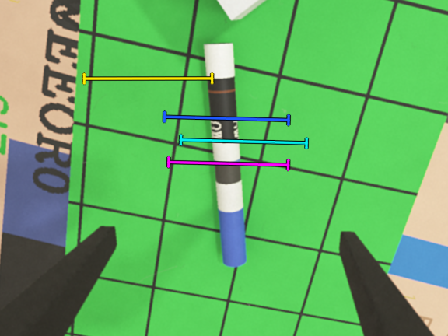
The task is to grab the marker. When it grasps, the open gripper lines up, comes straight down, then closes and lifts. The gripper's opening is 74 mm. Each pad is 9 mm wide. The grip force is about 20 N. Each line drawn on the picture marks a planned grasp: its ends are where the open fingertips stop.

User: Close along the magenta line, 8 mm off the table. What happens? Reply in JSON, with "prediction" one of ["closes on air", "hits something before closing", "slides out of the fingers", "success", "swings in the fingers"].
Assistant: {"prediction": "success"}
